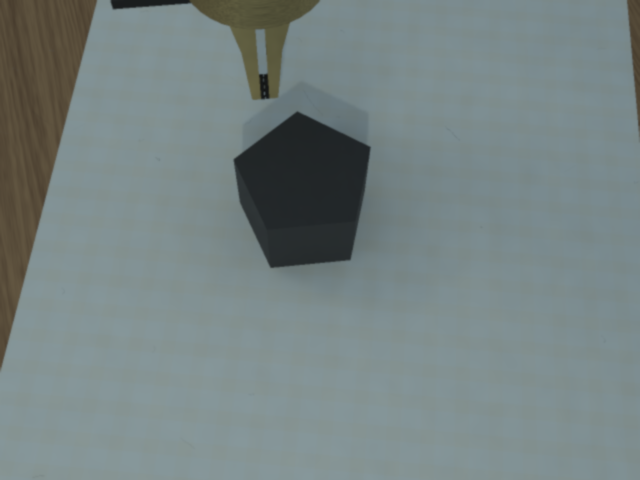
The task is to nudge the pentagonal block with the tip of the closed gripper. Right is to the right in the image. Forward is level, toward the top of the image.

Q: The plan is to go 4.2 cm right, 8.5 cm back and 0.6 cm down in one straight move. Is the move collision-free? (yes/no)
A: no
